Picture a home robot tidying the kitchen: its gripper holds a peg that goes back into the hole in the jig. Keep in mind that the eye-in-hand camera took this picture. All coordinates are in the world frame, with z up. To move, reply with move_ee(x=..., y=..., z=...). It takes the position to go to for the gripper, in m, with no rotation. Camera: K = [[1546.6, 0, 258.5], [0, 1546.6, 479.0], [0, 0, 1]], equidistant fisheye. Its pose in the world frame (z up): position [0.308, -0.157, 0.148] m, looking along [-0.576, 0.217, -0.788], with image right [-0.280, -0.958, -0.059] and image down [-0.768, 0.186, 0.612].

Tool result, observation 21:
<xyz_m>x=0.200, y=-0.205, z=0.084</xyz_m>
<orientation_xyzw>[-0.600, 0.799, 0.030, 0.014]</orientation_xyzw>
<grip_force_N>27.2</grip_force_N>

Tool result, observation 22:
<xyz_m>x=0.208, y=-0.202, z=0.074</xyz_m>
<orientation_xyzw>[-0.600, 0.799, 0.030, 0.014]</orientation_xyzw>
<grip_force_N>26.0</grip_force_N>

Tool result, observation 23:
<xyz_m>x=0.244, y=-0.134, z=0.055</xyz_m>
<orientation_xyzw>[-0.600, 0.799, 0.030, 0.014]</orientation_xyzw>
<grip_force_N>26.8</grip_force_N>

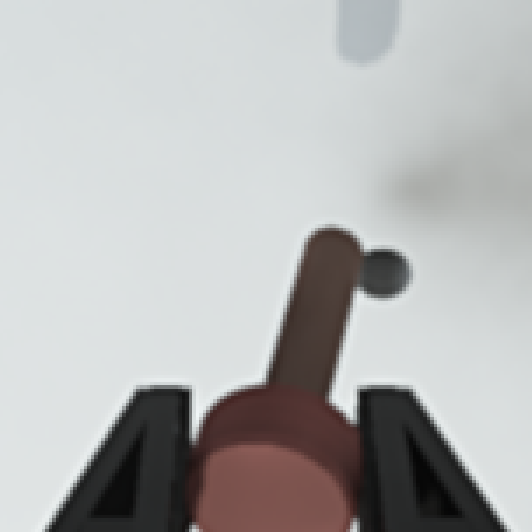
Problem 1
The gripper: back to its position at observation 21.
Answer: move_ee(x=0.200, y=-0.205, z=0.084)
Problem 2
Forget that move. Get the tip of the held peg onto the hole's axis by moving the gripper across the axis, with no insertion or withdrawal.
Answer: move_ee(x=0.235, y=-0.136, z=0.055)
